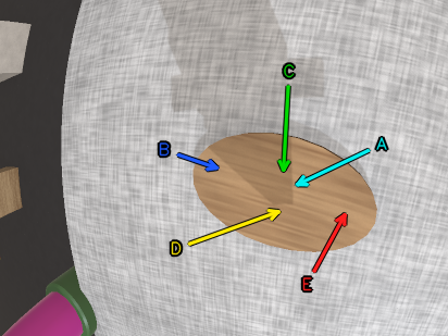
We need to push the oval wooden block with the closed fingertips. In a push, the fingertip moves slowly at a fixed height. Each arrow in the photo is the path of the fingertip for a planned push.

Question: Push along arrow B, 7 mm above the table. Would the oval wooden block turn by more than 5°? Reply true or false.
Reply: false
